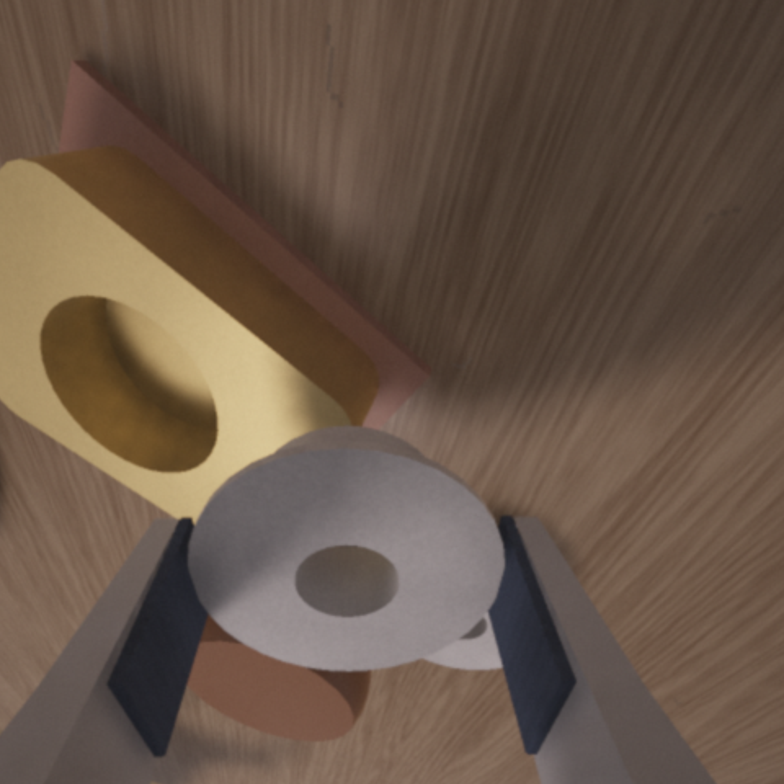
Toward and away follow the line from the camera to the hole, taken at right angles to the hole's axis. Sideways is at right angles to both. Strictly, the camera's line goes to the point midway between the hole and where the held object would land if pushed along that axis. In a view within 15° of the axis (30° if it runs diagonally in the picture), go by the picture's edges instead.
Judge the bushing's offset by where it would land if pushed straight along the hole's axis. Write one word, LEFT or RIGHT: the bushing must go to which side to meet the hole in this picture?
LEFT
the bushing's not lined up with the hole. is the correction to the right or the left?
to the left
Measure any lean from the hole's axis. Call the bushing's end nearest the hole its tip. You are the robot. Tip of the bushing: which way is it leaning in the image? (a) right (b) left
b
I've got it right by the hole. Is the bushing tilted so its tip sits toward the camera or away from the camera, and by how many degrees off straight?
Tip away from the camera, 12°
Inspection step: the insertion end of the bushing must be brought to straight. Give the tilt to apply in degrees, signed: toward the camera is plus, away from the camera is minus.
12°
